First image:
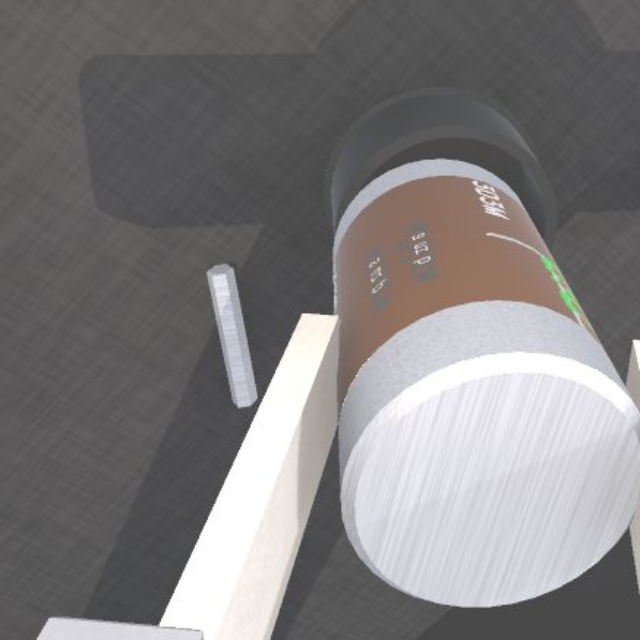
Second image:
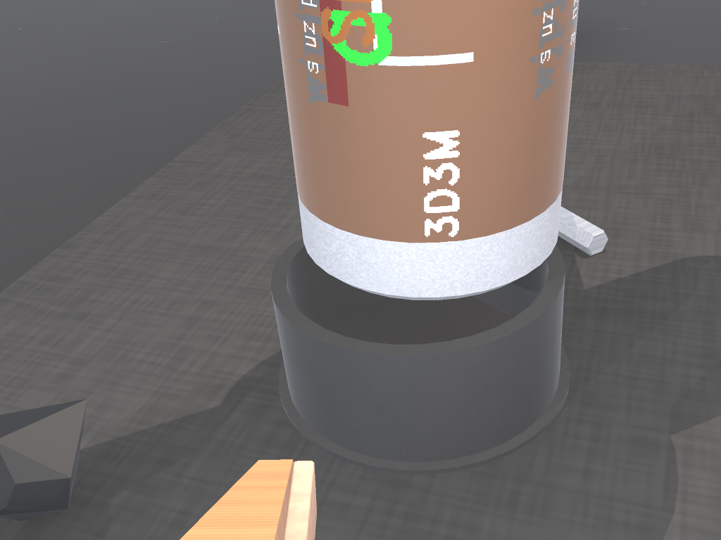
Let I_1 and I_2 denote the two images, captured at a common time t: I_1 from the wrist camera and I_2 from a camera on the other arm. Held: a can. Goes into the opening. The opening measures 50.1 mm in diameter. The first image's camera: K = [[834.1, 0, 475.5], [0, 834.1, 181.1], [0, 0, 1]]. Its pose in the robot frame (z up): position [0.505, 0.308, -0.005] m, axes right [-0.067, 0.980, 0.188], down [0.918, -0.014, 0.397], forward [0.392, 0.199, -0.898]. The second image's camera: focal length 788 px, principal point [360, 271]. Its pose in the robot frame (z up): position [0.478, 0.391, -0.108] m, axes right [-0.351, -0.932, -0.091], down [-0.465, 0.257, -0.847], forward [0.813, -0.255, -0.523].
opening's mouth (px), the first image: [448, 231]
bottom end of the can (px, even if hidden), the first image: [433, 249]
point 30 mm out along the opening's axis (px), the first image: [470, 294]
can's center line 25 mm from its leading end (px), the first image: [448, 300]
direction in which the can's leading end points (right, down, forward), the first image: [-0.17, -0.37, 0.91]
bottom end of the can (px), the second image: [429, 234]
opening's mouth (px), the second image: [415, 265]
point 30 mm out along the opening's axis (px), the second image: [405, 118]
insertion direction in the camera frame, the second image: [0.09, 0.85, 0.52]
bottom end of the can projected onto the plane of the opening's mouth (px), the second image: [430, 254]
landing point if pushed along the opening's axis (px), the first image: [431, 240]

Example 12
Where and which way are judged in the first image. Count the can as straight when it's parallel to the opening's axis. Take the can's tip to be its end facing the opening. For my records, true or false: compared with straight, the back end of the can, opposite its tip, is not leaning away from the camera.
True

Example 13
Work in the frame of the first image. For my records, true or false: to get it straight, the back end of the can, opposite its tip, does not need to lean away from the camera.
False

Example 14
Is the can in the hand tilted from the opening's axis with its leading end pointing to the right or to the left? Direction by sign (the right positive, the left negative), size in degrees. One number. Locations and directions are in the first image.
0.4

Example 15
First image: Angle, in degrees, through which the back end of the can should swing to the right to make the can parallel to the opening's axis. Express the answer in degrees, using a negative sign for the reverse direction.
0.4

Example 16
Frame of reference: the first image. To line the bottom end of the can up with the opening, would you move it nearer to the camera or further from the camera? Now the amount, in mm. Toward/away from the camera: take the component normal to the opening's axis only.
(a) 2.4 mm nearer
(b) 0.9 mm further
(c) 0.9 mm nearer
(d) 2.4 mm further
c

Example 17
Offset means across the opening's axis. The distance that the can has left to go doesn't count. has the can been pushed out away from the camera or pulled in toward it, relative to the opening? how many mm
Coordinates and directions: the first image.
pushed out away from the camera, 0.9 mm
